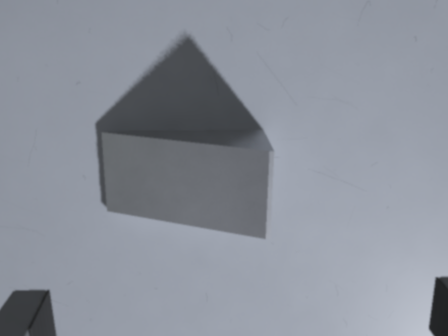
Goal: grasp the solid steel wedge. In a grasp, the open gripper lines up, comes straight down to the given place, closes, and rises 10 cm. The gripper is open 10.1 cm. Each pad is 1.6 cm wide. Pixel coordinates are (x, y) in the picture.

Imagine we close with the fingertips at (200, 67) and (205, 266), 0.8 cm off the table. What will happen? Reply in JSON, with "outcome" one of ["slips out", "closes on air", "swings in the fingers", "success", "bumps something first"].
{"outcome": "success"}
